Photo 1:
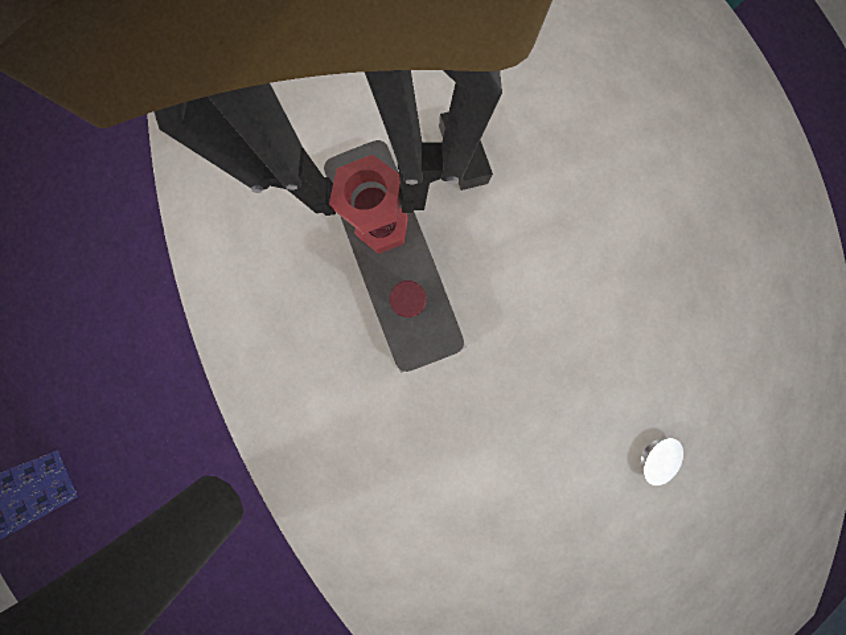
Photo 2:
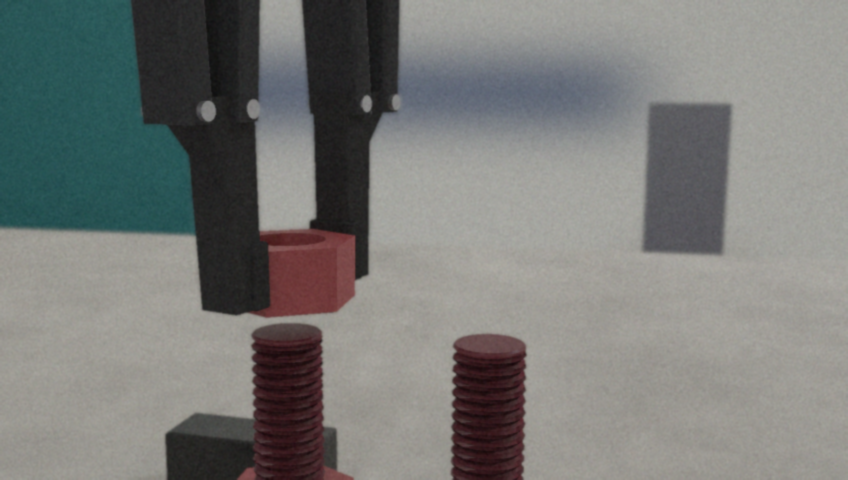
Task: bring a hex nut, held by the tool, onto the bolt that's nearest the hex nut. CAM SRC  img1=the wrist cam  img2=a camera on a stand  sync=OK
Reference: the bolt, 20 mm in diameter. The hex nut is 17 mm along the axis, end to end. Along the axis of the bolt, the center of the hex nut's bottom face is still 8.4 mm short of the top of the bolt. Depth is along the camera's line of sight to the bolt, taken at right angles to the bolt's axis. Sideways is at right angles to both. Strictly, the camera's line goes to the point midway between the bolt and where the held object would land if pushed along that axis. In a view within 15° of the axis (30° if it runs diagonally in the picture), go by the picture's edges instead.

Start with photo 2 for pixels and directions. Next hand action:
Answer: Shift the hex nut 0.7 mm left. Then guide it straight on.
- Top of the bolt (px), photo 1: [371, 203]
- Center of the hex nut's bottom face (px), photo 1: [370, 199]
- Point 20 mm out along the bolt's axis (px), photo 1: [365, 191]
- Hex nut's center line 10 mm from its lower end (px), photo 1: [367, 193]
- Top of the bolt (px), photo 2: [286, 331]
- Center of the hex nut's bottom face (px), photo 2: [289, 301]
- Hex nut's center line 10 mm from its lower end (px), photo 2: [288, 265]
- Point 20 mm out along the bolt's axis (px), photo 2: [285, 259]
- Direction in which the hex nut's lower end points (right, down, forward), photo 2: [-0.01, 0.98, 0.17]
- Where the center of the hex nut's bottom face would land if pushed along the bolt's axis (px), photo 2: [289, 331]
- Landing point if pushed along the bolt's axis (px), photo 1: [372, 204]
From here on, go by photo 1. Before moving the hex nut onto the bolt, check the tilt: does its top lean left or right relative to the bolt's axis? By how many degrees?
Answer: 0.0°
